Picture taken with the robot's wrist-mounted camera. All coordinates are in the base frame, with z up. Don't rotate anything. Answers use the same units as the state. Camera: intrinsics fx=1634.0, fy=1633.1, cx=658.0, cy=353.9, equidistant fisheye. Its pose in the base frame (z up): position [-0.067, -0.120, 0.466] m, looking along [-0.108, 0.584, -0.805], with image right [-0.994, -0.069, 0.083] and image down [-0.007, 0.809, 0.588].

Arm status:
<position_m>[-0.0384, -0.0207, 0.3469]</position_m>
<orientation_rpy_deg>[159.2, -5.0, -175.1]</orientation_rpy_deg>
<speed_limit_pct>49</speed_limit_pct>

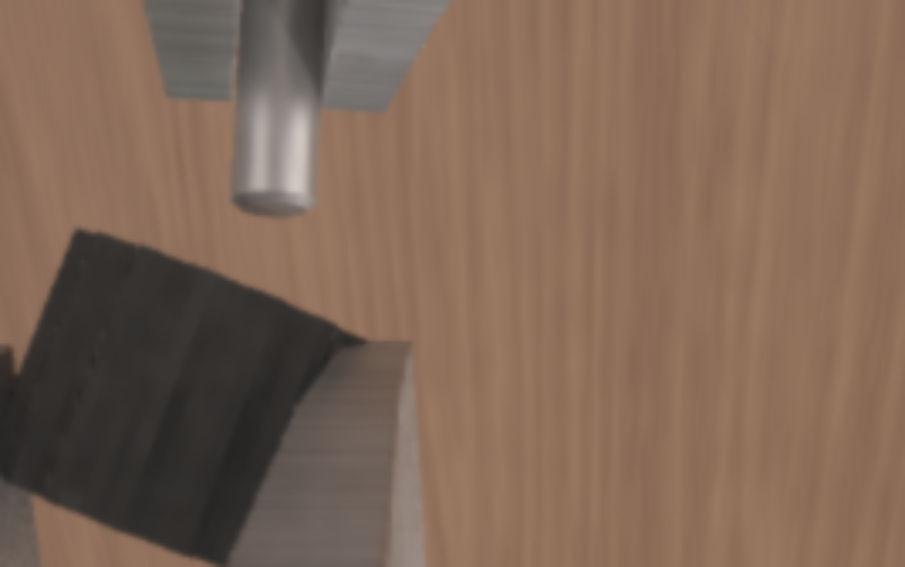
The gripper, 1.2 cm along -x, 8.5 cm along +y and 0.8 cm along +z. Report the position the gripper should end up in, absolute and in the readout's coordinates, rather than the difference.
[-0.0504, 0.0643, 0.3549]
